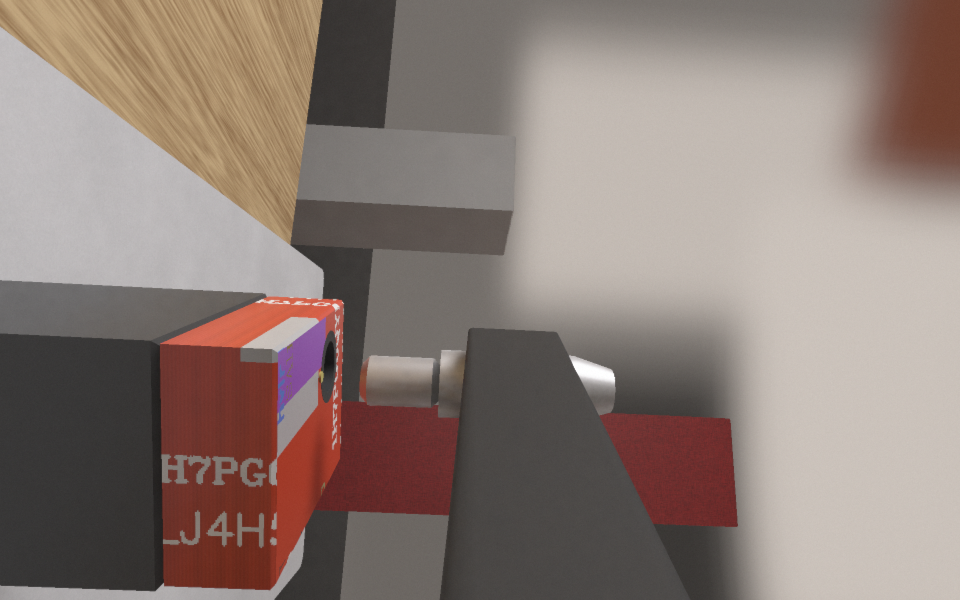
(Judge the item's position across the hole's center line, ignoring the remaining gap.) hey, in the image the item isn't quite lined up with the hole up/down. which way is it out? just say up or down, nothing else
down
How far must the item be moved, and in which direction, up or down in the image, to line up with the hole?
2.2 mm up
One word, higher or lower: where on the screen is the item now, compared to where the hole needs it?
lower
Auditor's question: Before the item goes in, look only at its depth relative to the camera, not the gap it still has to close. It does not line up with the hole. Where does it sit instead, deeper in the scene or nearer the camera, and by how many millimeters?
Nearer the camera, 5.6 mm
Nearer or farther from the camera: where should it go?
farther
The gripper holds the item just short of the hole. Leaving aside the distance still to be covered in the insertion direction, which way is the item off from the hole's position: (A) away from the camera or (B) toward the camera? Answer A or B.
B
